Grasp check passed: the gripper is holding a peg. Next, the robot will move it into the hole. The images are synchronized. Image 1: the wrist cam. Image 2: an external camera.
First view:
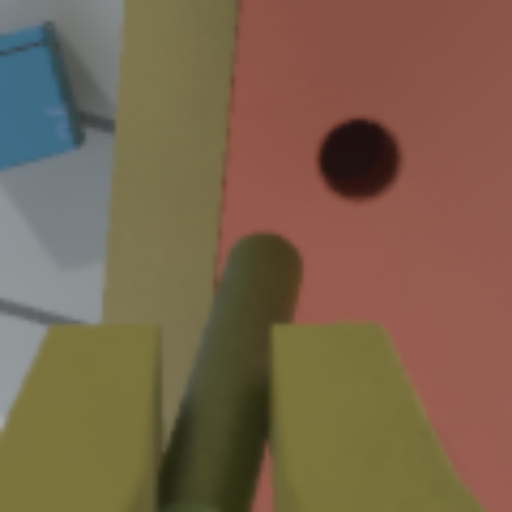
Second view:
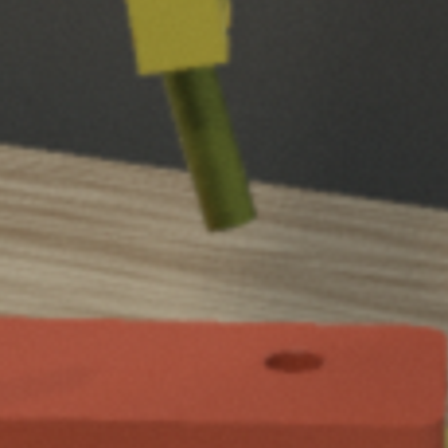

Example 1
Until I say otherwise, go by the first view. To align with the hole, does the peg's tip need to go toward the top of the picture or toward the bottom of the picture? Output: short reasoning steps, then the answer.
Tip at x=264, y=268, hole at x=358, y=159
Gap along the axis ≈ 15.9 mm
Pushed straight in, it lands at x=260, y=243
Its miss has a component of 83.3 px toward the bottom of the picture
Scale that way ≈ 9.77 px/mm
Offset = 83.3 / 9.77 = 8.5 mm
Answer: Up

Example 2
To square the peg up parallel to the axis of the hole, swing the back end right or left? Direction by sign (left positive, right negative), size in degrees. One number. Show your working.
Tip at x=264, y=268
30 mm back along its center line: x=222, y=427
If it were straight, that would be at x=275, y=331
The difference has a component of 52.4 px left
At about 12.87 px/mm, that's 52.4 / 12.87 = 4.1 mm
Its back end leans asin(4.1 / 30) = 8° that way, so its tip points right
Answer: -8

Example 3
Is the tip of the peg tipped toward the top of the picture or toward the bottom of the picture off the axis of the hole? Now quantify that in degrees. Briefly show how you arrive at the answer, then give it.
Tip at x=264, y=268
30 mm back along its center line: x=222, y=427
If it were straight, that would be at x=275, y=331
The difference has a component of 100.3 px toward the bottom of the picture
At about 12.56 px/mm, that's 100.3 / 12.56 = 8.0 mm
Its back end leans asin(8.0 / 30) = 15° that way, so its tip points toward the top of the picture
Answer: Up, 15°

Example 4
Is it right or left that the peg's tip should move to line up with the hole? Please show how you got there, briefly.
Tip at x=264, y=268, hole at x=358, y=159
Gap along the axis ≈ 15.9 mm
Pushed straight in, it lands at x=260, y=243
Its miss has a component of 97.9 px left
Scale that way ≈ 9.83 px/mm
Offset = 97.9 / 9.83 = 10.0 mm
Answer: Right
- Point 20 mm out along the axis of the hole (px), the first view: x=376, y=182
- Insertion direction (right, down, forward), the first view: [0.00, -0.19, 0.98]
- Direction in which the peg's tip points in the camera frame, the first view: [0.14, -0.44, 0.89]
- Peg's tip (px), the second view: x=231, y=224
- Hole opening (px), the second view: x=294, y=359
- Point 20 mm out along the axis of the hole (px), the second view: x=294, y=219
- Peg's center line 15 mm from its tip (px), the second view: x=202, y=119
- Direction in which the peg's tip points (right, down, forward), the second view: [0.26, 0.96, 0.12]
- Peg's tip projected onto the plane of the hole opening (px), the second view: x=232, y=332

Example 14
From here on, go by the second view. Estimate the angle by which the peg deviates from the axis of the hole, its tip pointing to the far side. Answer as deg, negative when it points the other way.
-8

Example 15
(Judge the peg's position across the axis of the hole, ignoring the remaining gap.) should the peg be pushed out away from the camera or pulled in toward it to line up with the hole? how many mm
pulled in toward the camera, 10.0 mm

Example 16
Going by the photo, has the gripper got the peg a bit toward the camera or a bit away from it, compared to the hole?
A bit away from the camera, 10.0 mm.
